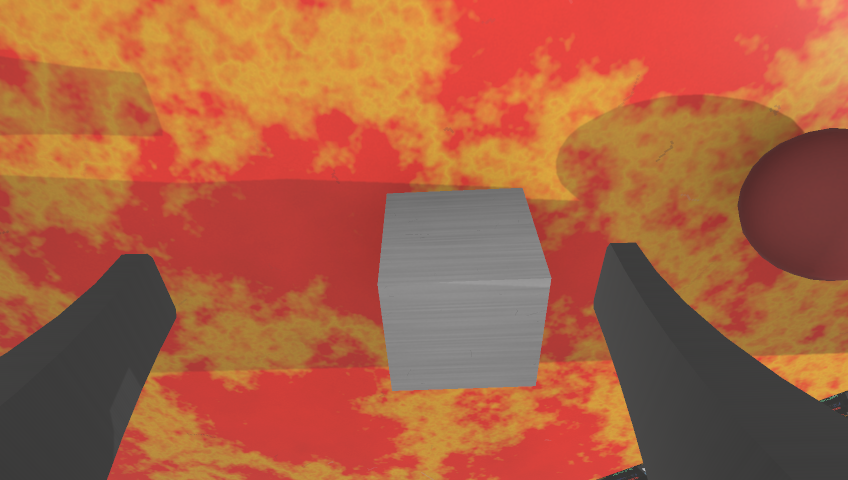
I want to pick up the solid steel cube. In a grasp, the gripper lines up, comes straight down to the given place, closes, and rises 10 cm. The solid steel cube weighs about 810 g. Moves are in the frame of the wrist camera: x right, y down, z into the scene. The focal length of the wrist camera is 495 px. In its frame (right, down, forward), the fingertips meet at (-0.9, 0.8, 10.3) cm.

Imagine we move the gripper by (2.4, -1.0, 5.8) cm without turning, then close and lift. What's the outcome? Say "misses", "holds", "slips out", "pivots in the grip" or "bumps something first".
holds

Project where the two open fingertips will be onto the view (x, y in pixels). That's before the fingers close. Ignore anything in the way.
(330, 237) and (609, 231)

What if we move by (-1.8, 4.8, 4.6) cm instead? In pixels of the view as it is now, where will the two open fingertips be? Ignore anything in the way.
(183, 429) and (485, 423)

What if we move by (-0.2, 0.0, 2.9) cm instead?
(214, 276) and (555, 268)

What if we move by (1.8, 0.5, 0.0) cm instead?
(250, 307) and (686, 297)

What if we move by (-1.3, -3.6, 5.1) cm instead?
(208, 153) and (500, 146)

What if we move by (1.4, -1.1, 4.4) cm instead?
(289, 233) and (595, 226)

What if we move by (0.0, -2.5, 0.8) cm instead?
(183, 170) and (586, 160)
